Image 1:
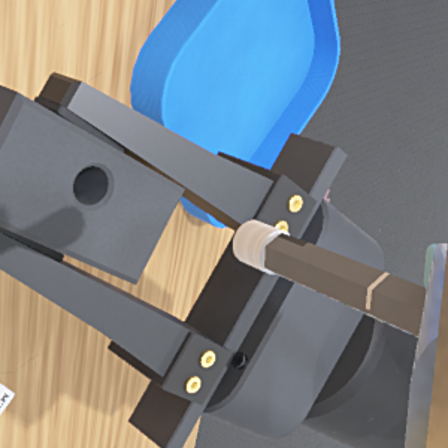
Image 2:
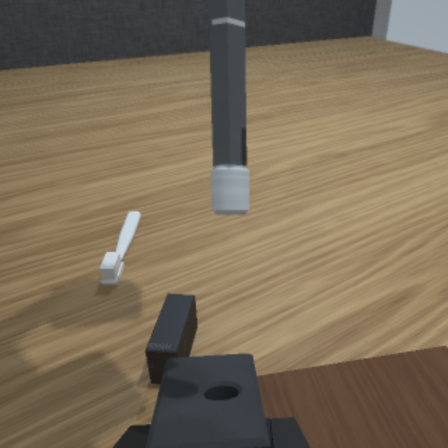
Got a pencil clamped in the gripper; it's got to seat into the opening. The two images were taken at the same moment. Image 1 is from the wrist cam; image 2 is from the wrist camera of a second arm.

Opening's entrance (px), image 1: [93, 187]
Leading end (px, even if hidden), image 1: [247, 240]
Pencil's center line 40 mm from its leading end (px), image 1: [401, 304]
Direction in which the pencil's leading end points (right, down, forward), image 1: [-0.61, -0.31, 0.73]
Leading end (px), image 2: [230, 214]
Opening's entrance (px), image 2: [221, 390]
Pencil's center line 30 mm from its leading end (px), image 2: [227, 62]
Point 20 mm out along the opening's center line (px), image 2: [217, 315]
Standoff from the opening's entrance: 4.43 cm
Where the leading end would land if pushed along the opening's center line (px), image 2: [238, 399]
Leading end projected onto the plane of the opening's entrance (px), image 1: [120, 180]
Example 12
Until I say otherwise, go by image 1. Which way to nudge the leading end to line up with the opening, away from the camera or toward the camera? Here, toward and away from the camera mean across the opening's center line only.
Toward
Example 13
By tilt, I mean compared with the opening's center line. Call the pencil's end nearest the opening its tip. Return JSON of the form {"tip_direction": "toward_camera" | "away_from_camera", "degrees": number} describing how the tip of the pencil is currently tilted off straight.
{"tip_direction": "away_from_camera", "degrees": 5}
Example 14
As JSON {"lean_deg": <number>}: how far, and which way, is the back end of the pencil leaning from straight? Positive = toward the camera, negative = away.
{"lean_deg": 5}
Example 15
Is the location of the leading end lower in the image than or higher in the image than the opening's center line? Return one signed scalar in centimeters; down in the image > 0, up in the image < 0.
-0.38
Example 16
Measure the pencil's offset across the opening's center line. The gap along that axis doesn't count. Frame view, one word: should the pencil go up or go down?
down
